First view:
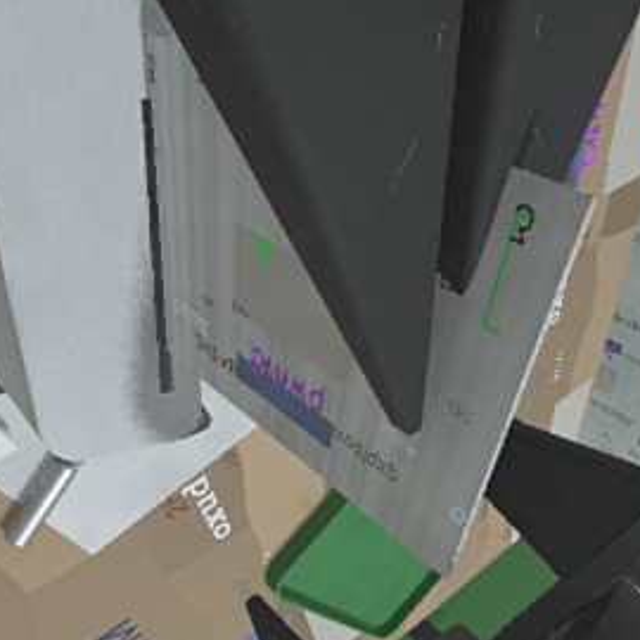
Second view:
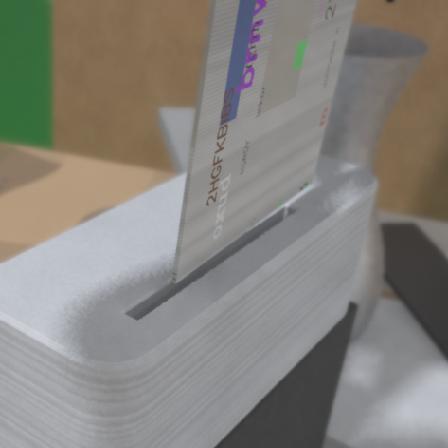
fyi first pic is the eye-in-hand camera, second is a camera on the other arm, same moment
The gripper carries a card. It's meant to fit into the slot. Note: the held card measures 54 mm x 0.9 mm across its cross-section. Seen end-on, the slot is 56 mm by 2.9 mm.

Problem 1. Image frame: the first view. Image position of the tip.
(160,217)

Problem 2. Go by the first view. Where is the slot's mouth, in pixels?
(160,269)

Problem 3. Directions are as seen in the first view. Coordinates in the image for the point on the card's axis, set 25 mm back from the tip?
(234,263)

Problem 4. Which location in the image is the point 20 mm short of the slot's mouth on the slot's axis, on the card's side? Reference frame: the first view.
(208,305)

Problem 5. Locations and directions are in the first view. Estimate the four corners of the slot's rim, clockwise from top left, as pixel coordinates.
(142,98), (159,101), (173,393), (161,394)

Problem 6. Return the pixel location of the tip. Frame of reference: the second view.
(250,227)

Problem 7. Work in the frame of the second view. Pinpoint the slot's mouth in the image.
(222,252)

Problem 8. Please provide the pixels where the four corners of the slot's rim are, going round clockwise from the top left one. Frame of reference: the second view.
(123,311), (285,204), (297,208), (137,318)

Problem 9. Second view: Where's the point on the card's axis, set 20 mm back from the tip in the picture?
(269,133)

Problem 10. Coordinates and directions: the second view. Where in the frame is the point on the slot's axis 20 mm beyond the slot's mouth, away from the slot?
(236,153)

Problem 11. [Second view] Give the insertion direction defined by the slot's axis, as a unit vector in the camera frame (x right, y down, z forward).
[-0.07, 0.86, 0.51]

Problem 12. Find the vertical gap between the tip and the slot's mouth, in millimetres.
1.6

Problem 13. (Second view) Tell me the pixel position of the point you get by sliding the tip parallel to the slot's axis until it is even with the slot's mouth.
(249,234)

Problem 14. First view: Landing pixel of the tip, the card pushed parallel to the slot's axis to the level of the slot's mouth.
(157,214)

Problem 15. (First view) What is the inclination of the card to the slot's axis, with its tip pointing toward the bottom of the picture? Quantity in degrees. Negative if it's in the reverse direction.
-2

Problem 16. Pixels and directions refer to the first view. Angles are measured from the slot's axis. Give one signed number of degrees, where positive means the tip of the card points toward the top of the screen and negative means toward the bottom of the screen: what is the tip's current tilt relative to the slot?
2

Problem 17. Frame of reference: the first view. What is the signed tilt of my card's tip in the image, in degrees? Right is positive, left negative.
-3°

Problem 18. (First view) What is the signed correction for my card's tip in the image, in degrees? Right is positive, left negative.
3°

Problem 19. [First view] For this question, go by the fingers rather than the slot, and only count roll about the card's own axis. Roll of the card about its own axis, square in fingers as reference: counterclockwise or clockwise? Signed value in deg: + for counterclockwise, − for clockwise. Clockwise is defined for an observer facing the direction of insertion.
-14

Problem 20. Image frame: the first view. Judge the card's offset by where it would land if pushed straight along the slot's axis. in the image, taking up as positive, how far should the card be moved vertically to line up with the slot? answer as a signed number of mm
-9.7 mm

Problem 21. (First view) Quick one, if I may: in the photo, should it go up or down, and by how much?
Down, 9.7 mm

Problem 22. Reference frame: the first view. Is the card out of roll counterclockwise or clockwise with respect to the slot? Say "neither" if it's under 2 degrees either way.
neither
